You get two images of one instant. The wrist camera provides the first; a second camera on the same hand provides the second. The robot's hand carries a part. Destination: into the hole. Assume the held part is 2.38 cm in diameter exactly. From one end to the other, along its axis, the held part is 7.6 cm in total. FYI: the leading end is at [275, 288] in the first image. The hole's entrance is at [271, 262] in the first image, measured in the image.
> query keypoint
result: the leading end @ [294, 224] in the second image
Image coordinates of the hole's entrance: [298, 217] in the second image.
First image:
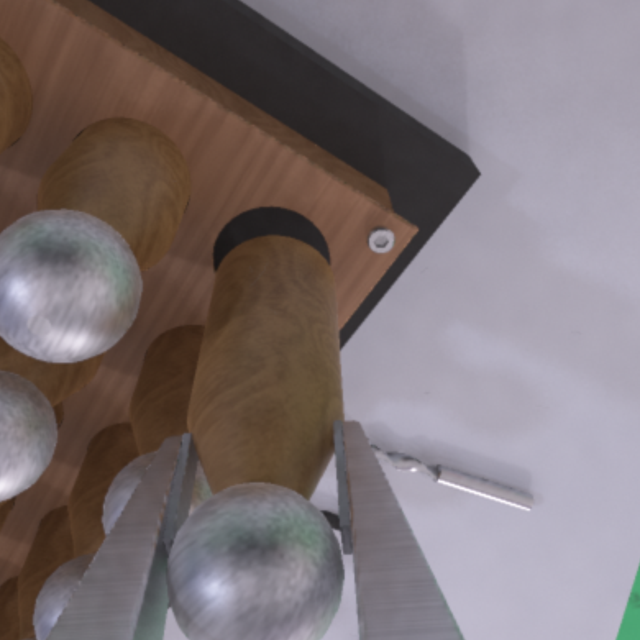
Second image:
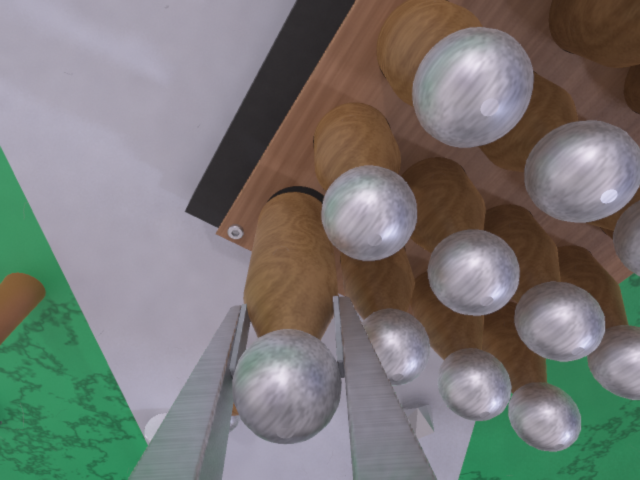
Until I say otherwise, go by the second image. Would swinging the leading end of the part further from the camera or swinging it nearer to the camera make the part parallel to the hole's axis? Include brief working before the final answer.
If it were straight, the part would be seen about 33° from end-on
It's seen about 29° from end-on
Its rear end leans 33 - 29 = 4° nearer to the camera, so its leading end points further from the camera
Answer: Nearer
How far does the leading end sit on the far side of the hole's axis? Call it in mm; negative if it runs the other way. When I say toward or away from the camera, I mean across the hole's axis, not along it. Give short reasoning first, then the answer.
The second image: leading end at [294, 224], hole at [298, 217]
The first image: leading end at [275, 288], hole at [271, 262]
Let g be the gap along the axis, d the offset away from the second image's camera, and s the offset to the right in the second image
s ≈ -1.1 mm
In the second image it looks 2.5 mm out along the axis: 0.52 g + 0.85 d + 0.01 s = 2.5
In the first image it looks 5.1 mm out along the axis: 0.44 g - 0.9 d + 0.03 s = 5.1
Solving: g = 7.9 mm, d = -1.9 mm
Answer: -1.9
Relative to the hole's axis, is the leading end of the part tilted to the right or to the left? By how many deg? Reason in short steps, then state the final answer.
Leading end at [294, 224]
50 mm back along its center line: [289, 331]
If it were straight, that would be at [289, 341]
The difference has a component of 0.4 px to the right
At about 4.37 px/mm, that's 0.4 / 4.37 = 0.1 mm
Its rear end leans asin(0.1 / 50) = 0° that way
Answer: 0 deg
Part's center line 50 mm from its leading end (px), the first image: [262, 479]
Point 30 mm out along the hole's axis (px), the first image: [264, 341]
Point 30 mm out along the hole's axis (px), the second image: [296, 272]
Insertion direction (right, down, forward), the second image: [-0.01, -0.57, 0.82]
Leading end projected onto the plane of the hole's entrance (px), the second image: [295, 212]
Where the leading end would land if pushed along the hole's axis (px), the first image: [276, 270]
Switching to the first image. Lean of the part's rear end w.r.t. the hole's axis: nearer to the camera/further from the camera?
Further
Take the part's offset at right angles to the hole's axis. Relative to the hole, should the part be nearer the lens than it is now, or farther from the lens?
Nearer
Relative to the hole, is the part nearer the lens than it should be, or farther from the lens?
Farther
